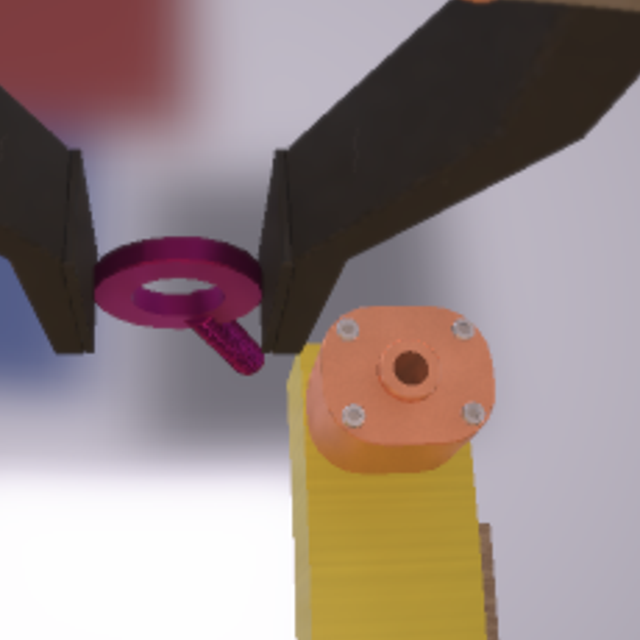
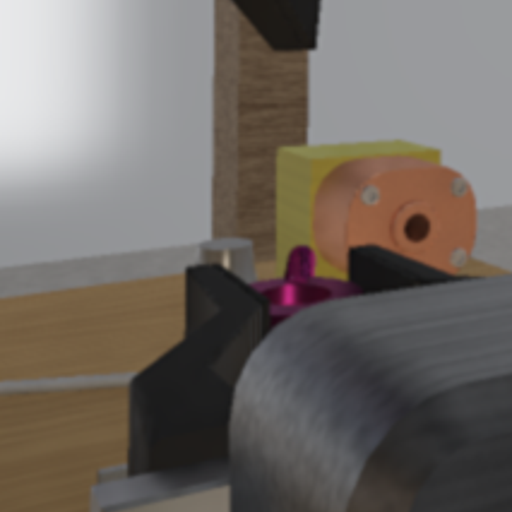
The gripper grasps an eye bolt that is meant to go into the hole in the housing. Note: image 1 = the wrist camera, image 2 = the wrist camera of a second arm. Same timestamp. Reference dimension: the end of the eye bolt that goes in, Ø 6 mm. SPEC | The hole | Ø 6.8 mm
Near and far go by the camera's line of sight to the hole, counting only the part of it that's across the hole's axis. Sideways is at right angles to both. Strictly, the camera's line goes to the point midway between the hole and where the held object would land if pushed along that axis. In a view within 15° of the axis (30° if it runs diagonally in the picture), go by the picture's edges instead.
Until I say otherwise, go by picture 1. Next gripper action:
Swing the eye bolt's rear end 19° right and 11° farther from the camera, pivoting on its tip. Shift the eye bolt 2.7 cm right and 1.5 cm farther from the camera. Then push it straight in.
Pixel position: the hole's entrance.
(411, 368)
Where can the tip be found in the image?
(249, 359)
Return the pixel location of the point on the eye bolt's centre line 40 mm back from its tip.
(158, 266)
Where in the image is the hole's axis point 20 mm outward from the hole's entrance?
(438, 325)
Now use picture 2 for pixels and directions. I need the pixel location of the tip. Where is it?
(301, 258)
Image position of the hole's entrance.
(417, 228)
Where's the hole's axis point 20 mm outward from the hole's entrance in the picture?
(457, 244)
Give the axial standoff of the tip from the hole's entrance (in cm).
0.9 cm
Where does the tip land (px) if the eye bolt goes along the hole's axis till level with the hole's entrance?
(287, 250)
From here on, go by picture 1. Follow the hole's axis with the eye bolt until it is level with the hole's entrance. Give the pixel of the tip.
(245, 377)
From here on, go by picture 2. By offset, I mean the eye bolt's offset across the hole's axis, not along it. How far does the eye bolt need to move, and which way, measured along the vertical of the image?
16 mm toward the top
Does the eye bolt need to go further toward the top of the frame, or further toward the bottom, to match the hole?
Further toward the top
